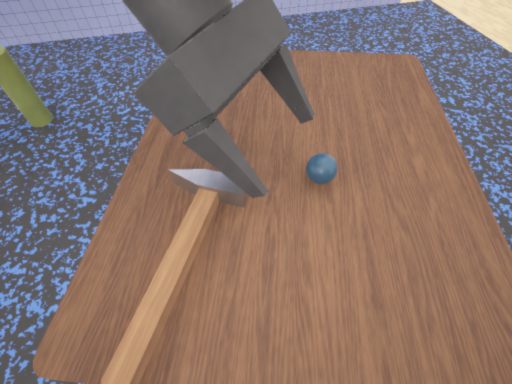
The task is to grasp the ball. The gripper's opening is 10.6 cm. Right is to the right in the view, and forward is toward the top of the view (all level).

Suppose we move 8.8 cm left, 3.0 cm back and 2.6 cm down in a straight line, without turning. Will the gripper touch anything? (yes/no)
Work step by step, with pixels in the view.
Path of the gripper's tip: [287, 153] to [197, 195]
Height above the table: 3.4 cm to 0.8 cm
After 5.0 cm, a finger hits the hammer at [205, 217].
Answer: yes
